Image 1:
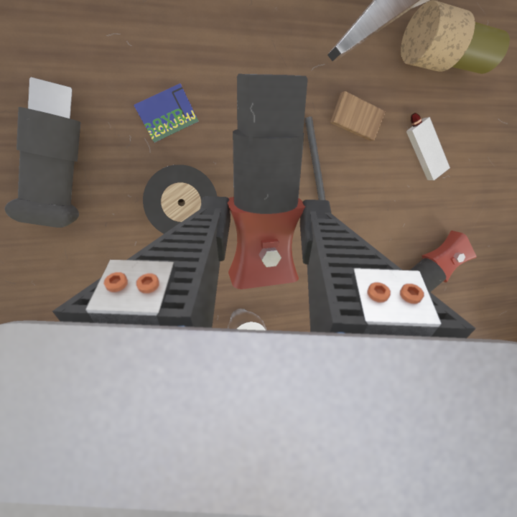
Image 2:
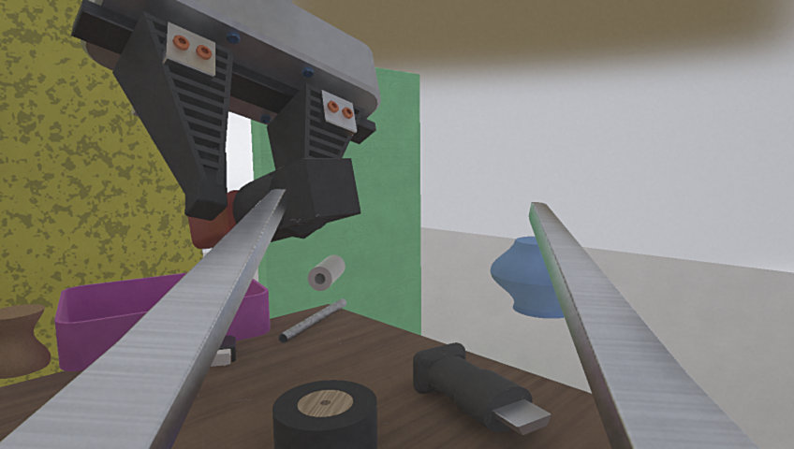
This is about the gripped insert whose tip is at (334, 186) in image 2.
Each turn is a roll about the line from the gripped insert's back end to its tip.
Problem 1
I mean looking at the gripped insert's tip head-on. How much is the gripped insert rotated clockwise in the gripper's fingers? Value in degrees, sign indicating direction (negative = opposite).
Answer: -16.7
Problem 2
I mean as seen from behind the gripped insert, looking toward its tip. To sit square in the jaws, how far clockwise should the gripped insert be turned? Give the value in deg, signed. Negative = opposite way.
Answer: -16.7
